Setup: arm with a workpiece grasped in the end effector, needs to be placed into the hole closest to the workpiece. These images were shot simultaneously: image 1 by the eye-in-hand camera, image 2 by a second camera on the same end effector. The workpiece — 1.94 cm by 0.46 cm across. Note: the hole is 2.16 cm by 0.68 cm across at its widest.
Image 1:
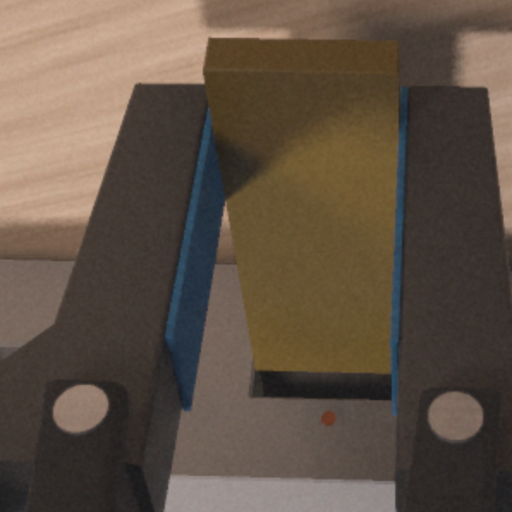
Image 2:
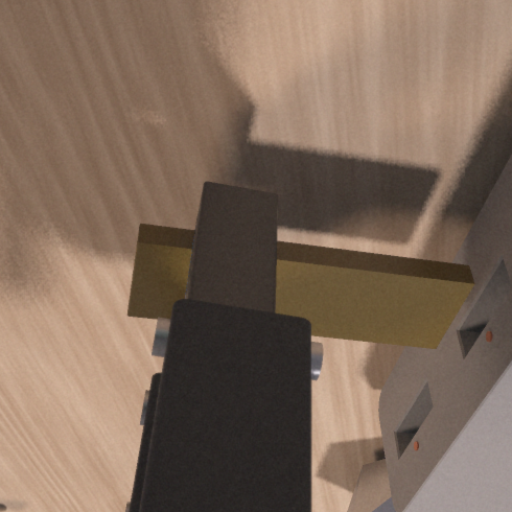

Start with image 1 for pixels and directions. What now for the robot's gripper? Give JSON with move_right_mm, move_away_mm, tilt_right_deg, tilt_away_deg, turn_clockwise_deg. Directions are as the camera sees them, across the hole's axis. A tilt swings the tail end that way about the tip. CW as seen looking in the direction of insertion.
{"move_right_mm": 0.2, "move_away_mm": 0.7, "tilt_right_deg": 0, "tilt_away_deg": 0, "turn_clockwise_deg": 0}

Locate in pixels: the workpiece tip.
[328, 357]

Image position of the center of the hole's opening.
[331, 375]

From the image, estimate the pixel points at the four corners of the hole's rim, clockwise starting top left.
[256, 351], [410, 355], [409, 399], [251, 395]

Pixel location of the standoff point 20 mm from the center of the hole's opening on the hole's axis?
[324, 297]

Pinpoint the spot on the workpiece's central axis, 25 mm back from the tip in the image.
[319, 252]

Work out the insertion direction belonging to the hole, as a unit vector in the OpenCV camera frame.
[0.01, 0.66, 0.75]

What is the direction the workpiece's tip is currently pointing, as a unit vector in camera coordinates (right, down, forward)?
[0.01, 0.66, 0.75]

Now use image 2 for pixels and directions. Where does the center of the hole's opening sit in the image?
[482, 309]

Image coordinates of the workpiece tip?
[452, 308]

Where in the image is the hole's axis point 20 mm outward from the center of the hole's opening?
[382, 297]

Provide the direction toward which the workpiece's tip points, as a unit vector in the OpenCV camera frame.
[0.98, 0.12, 0.18]

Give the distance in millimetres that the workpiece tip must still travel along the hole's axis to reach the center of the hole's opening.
6.1 mm

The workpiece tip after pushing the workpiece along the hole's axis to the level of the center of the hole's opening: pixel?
[482, 312]

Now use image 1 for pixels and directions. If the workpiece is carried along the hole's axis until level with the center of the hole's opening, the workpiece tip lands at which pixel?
[330, 379]
